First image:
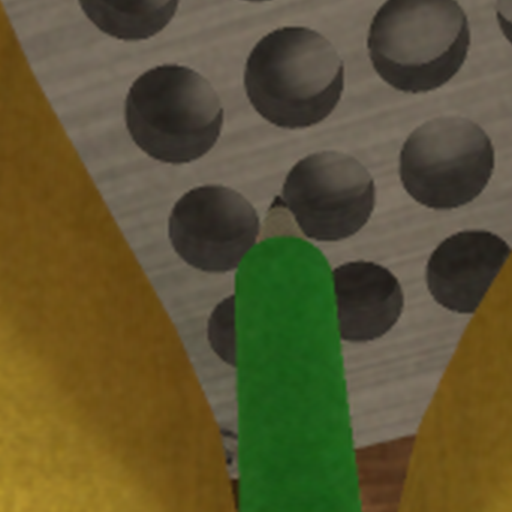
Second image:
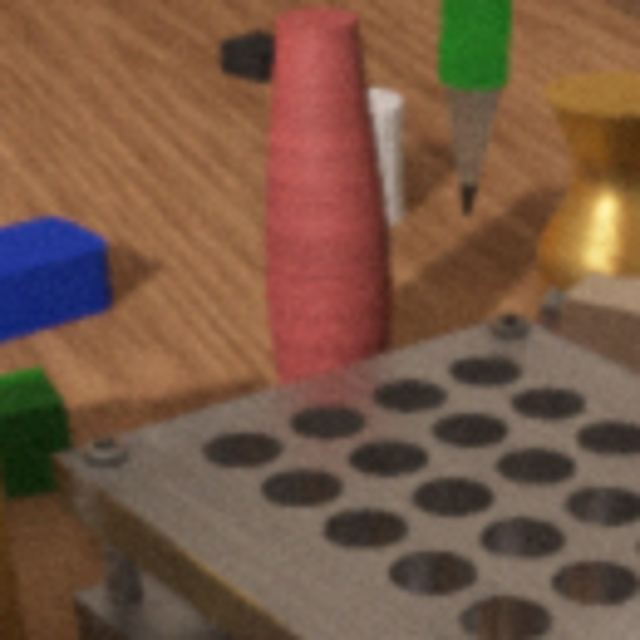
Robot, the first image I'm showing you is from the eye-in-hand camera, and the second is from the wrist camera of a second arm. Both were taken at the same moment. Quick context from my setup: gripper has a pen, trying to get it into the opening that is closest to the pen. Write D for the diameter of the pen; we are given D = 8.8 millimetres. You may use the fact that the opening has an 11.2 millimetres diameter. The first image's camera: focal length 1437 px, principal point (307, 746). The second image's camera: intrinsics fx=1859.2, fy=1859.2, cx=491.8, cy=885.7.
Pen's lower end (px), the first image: (277, 200)
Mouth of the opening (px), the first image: (294, 78)
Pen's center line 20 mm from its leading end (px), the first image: (285, 299)
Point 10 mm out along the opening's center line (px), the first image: (294, 116)
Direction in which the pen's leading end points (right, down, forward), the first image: [-0.05, -0.70, 0.71]
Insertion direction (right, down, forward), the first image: [-0.01, -0.73, 0.69]
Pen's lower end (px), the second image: (467, 215)
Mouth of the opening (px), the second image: (470, 430)
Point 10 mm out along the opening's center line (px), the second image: (470, 362)
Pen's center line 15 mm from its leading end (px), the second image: (472, 96)
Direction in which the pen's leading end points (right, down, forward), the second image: [-0.05, 0.76, 0.64]
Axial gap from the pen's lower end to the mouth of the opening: 29.5 mm
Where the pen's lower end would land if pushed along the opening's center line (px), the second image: (466, 425)
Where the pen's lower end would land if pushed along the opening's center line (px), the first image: (278, 78)
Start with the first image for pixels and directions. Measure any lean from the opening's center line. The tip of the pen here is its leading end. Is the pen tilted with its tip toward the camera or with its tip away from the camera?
It's tilted 1.8° with its tip away from the camera.
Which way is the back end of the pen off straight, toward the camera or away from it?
Toward the camera, by 1.8°.
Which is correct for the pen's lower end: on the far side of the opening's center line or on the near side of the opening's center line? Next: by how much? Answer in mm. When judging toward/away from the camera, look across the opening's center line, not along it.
0.1 mm to the near side
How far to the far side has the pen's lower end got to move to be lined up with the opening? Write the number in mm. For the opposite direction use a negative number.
0.1
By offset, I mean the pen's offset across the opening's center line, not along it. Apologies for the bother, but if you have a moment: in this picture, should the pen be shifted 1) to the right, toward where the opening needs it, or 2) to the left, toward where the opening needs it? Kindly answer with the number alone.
1
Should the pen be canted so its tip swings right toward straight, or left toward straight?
Right
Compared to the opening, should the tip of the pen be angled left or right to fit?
Right.
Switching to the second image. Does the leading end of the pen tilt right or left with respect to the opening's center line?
Left
